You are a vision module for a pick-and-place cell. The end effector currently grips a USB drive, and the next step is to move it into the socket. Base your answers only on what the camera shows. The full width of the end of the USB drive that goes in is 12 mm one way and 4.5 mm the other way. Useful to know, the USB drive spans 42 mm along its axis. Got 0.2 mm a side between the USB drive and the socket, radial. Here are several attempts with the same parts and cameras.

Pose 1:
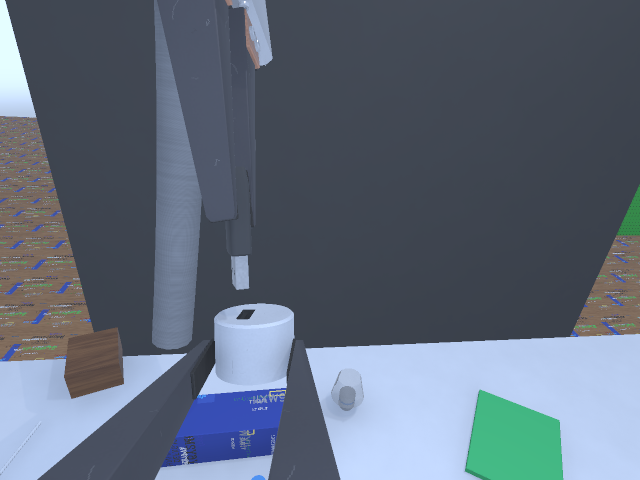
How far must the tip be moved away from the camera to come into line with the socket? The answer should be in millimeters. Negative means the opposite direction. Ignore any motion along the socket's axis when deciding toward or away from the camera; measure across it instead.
1.4
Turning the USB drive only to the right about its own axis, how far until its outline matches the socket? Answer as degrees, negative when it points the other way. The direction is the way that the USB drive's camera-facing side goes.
-21
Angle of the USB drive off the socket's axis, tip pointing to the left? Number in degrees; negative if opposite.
-1
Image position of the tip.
[240, 286]
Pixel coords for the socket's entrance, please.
[246, 314]
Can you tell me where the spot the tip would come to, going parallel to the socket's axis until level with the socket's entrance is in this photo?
[241, 315]
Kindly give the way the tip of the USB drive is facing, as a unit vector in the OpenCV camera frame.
[0.03, 1.00, 0.08]

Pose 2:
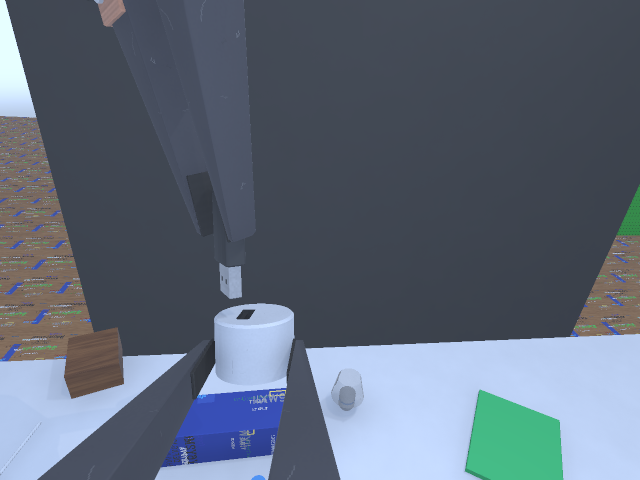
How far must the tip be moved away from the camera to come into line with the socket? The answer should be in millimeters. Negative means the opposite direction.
-1.6
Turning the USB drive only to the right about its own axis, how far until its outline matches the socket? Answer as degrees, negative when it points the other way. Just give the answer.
-31
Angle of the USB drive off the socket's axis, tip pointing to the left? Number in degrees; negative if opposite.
-1
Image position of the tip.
[230, 294]
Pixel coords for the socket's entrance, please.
[246, 314]
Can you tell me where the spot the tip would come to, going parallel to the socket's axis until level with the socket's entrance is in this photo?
[231, 313]
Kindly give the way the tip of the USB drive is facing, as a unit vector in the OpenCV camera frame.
[0.00, 0.99, 0.15]

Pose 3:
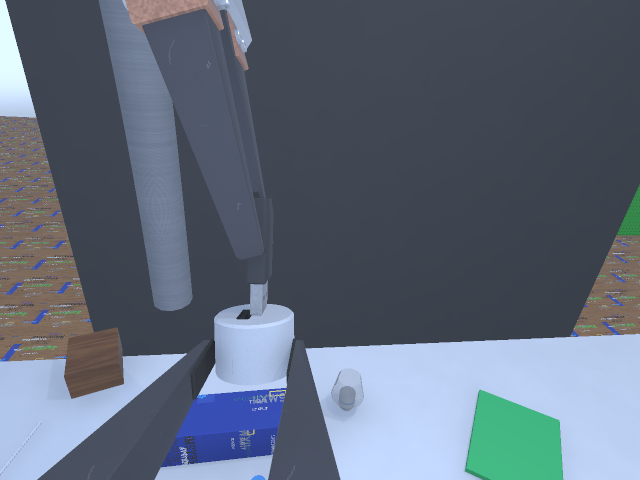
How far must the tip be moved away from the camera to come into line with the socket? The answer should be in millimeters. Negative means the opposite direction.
-2.9
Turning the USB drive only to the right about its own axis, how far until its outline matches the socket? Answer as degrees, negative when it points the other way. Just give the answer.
0
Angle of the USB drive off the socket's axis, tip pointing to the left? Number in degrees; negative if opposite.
2
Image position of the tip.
[258, 310]
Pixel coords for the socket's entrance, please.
[246, 314]
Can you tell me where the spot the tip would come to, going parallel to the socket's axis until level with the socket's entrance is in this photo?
[258, 311]
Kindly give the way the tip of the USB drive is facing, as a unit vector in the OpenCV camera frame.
[-0.05, 0.99, 0.11]

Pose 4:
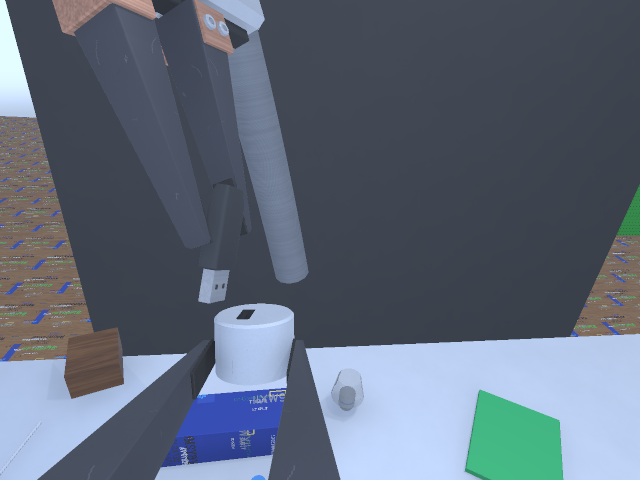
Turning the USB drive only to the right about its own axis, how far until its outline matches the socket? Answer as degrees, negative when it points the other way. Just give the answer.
12
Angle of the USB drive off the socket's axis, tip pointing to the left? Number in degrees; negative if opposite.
10
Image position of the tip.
[211, 300]
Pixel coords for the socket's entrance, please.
[246, 314]
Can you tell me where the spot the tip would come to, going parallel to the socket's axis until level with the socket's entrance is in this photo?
[212, 314]
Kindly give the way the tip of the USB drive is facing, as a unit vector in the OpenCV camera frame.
[-0.15, 0.99, -0.03]

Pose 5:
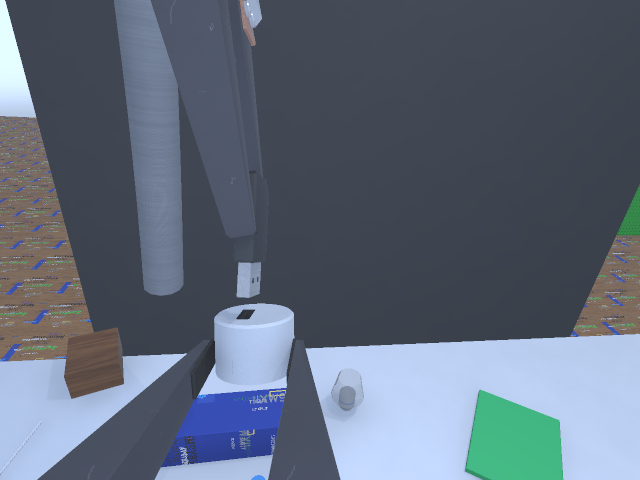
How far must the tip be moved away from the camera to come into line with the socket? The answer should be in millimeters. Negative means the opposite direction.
5.9
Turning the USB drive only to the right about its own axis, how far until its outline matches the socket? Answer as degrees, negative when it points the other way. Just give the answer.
7
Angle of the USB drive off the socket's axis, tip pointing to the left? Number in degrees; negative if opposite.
4
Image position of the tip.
[248, 295]
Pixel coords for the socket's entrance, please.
[246, 314]
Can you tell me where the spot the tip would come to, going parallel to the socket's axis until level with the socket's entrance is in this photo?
[248, 318]
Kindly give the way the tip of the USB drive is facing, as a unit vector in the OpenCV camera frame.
[-0.05, 1.00, -0.04]

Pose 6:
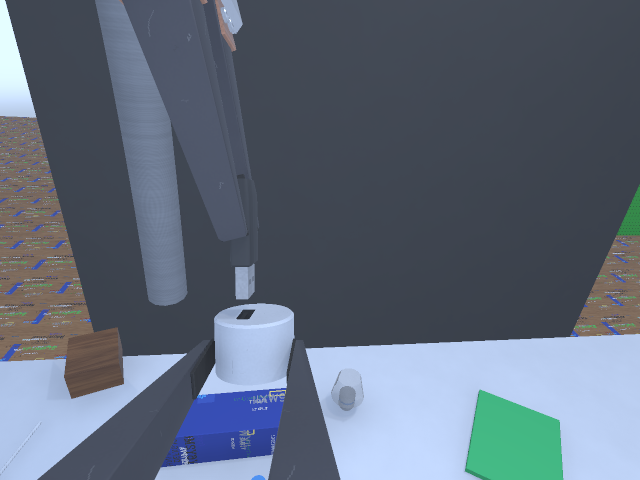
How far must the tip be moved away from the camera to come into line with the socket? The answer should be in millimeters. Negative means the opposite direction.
0.0
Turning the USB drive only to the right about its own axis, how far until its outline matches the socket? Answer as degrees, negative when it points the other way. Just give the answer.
0
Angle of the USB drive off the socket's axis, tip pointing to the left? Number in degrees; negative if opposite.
0
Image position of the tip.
[245, 295]
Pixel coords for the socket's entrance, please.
[246, 314]
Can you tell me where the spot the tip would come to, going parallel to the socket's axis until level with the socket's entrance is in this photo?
[246, 314]
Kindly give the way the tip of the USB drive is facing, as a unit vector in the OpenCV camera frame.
[0.00, 1.00, 0.09]

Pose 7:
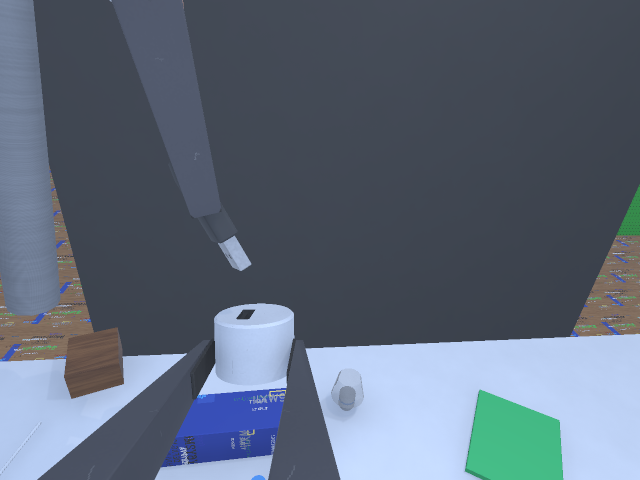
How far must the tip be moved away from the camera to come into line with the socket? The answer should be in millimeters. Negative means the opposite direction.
2.9
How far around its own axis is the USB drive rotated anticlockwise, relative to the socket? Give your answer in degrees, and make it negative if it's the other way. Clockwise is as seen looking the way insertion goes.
28
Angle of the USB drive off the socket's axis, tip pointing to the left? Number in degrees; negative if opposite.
-28
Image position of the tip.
[242, 266]
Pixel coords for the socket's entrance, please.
[246, 314]
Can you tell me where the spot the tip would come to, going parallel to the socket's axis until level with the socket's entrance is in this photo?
[243, 316]
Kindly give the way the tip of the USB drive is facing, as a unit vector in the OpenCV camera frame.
[0.44, 0.86, 0.26]

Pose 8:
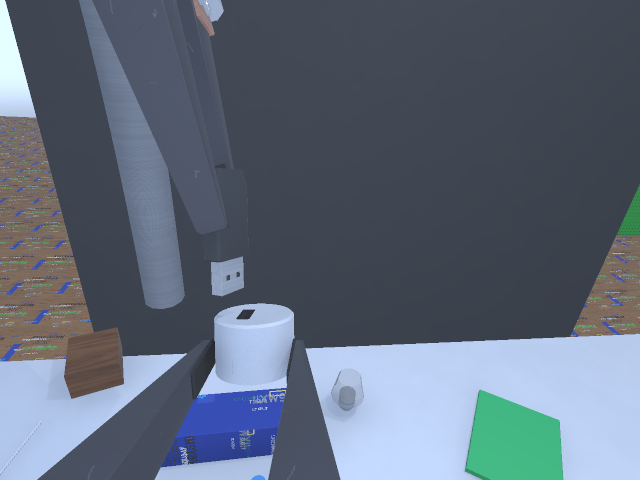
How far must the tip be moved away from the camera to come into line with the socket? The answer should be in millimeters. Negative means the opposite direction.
5.4
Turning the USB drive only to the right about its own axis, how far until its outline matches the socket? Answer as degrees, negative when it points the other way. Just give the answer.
24
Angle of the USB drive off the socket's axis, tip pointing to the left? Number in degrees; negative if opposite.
0
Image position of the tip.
[228, 291]
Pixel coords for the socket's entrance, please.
[246, 314]
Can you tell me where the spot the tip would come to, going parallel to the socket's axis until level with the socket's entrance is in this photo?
[229, 319]
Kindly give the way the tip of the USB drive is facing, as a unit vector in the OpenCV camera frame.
[0.00, 0.99, 0.13]
